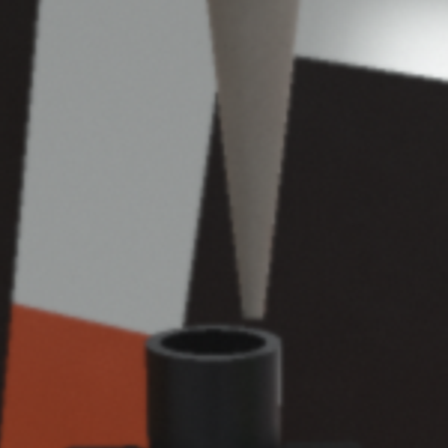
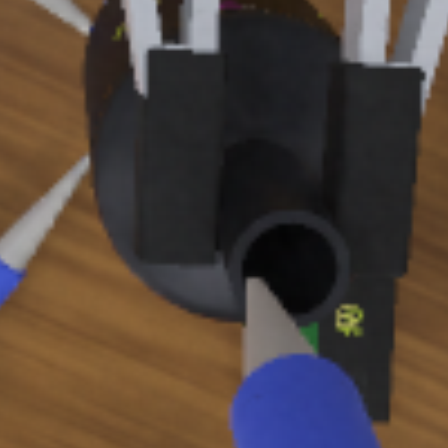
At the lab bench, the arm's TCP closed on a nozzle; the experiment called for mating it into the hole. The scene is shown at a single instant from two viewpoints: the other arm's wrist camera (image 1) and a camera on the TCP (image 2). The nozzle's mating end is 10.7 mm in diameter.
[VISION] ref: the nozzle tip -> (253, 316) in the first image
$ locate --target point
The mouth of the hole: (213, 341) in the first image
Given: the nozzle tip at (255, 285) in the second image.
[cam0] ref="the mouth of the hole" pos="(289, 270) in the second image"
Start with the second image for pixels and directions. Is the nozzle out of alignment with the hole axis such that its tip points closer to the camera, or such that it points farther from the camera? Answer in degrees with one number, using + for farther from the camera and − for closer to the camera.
-3
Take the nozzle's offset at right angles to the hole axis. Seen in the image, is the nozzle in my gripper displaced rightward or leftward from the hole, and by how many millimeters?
Leftward, 4.6 mm
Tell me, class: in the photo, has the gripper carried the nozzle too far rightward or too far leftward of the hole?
It has carried it too far leftward.
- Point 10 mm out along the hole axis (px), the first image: (213, 250)
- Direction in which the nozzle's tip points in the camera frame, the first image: [0.01, 0.95, 0.31]
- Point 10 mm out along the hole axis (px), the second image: (300, 295)
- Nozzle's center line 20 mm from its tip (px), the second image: (274, 347)
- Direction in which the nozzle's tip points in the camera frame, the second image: [-0.16, -0.49, 0.86]
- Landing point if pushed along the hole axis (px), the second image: (252, 279)
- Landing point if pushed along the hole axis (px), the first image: (253, 338)
